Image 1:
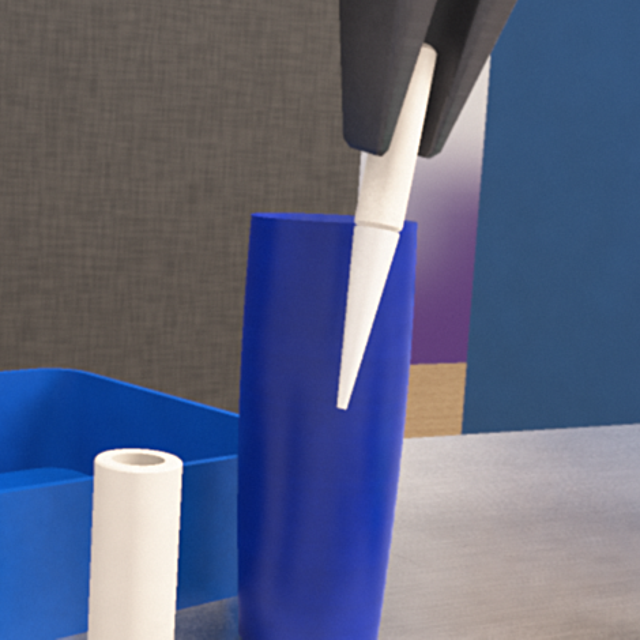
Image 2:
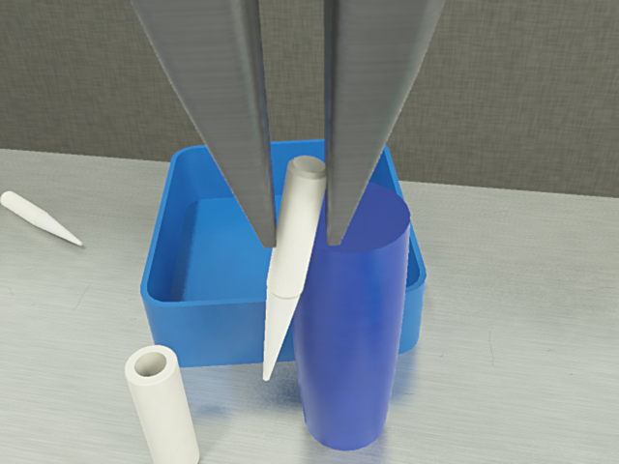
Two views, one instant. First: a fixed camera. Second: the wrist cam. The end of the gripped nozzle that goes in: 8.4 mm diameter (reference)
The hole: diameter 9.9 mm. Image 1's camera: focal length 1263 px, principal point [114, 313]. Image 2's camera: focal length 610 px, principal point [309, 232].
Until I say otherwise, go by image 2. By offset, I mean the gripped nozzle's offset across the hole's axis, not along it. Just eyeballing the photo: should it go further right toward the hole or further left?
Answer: It should go further left.
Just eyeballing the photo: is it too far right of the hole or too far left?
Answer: It's too far right.
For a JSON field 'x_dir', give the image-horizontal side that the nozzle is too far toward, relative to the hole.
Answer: right
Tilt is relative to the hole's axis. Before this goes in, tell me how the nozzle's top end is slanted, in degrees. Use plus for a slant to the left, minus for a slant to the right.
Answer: -11.4°
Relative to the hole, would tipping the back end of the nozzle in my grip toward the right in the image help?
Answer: No
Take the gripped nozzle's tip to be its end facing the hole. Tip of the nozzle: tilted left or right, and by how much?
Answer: Left by 11.4°
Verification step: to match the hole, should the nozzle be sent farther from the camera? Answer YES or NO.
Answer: YES
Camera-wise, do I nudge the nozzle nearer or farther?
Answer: farther
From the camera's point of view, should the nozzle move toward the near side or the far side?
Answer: Toward the far side.
